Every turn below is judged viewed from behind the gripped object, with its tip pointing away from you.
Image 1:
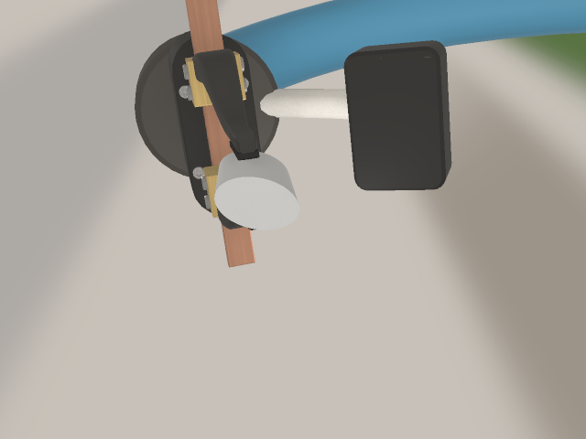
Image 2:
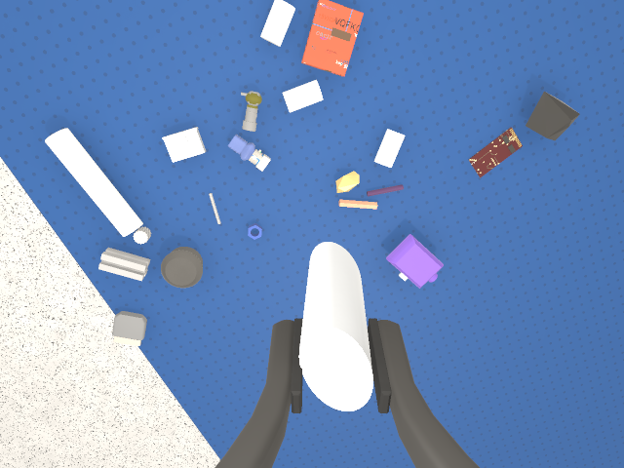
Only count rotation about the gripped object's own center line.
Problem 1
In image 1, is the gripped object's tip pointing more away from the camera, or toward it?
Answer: Toward
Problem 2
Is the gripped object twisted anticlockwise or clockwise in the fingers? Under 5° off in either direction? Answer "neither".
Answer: Anticlockwise
